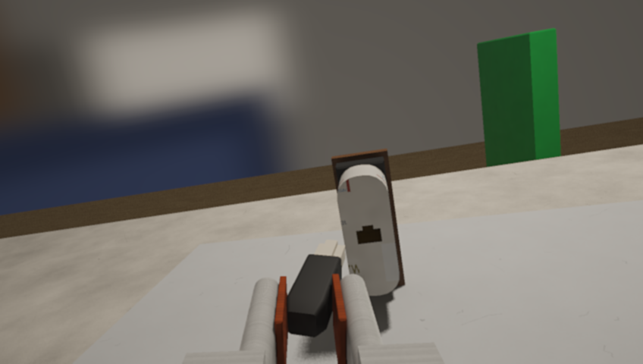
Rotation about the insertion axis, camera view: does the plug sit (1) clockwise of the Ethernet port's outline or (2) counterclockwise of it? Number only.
1
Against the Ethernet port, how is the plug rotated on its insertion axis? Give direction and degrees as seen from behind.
Clockwise 9°
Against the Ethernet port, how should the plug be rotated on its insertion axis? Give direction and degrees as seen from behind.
Anticlockwise 9°
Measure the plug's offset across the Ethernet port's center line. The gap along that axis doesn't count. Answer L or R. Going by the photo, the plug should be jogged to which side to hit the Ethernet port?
R
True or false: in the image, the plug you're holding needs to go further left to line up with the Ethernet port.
False
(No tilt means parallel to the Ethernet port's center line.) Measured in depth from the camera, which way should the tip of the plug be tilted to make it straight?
Away from the camera
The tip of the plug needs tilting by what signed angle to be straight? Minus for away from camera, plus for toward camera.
-7°
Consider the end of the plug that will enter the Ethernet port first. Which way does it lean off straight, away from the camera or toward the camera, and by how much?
Toward the camera, 7°
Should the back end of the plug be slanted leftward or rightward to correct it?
It should be slanted rightward.
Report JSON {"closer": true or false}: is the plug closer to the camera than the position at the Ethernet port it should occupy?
{"closer": true}
